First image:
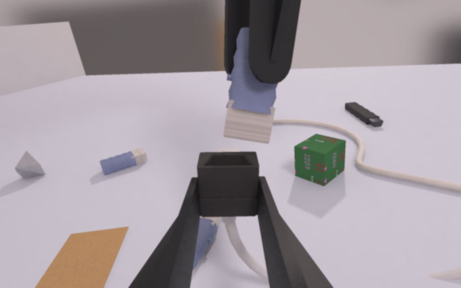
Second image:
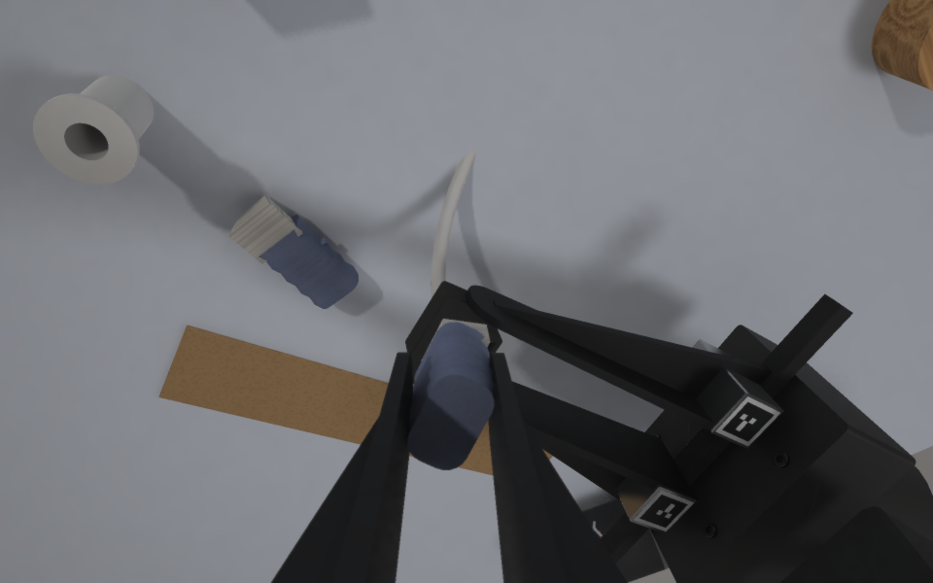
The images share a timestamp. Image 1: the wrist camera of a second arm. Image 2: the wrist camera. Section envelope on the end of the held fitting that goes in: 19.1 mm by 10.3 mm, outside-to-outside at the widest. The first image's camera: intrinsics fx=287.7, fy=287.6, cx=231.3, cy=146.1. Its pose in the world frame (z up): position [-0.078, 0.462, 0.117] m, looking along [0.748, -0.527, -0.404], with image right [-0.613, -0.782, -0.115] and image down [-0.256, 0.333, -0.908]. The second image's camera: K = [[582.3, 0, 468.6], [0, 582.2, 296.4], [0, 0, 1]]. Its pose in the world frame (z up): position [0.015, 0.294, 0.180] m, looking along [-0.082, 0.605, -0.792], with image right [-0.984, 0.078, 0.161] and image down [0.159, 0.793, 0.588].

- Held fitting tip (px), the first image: (244, 139)
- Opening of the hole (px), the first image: (228, 159)
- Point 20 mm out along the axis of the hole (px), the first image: (227, 111)
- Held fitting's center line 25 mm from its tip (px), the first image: (254, 80)
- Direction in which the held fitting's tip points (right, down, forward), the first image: [-0.16, 0.98, 0.09]
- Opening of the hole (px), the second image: (458, 365)
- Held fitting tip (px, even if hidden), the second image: (450, 347)
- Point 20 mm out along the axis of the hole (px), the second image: (473, 415)
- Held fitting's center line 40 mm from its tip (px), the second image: (450, 414)
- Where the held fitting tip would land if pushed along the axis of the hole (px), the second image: (447, 335)
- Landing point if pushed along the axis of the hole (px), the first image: (244, 151)
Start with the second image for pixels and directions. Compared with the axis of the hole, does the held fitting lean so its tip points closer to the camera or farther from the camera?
Farther
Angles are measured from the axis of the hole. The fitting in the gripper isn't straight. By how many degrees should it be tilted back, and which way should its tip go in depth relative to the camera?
19°, tip toward the camera
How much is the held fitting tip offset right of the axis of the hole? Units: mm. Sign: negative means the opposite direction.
-0.5
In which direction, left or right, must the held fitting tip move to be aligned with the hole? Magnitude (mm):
Right, 0.5 mm
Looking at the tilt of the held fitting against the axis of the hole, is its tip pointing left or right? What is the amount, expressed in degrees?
Right, 5°
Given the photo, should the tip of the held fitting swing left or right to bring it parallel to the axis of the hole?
Left
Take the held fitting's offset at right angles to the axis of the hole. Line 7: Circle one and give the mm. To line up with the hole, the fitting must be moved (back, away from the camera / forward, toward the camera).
Back, away from the camera, 10.4 mm
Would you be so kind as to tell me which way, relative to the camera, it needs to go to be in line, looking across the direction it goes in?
Away from the camera
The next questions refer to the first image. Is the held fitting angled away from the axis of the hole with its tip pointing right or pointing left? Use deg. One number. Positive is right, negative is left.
-9
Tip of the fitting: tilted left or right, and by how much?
Left by 9°
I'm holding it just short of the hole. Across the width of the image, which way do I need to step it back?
To the left.
